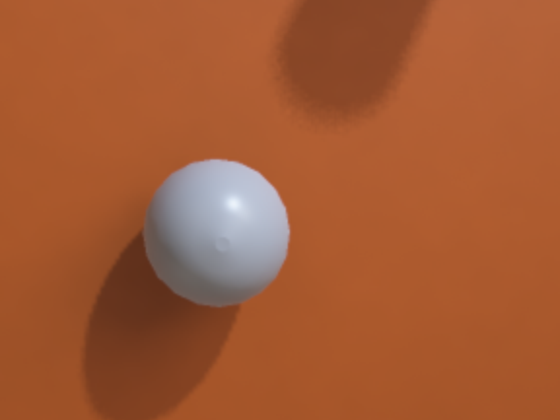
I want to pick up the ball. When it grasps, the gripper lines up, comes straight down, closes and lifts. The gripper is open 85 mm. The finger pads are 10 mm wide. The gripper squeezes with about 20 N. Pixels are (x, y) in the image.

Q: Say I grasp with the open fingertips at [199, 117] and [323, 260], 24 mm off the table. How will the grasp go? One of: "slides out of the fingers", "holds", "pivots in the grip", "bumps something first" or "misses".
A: slides out of the fingers
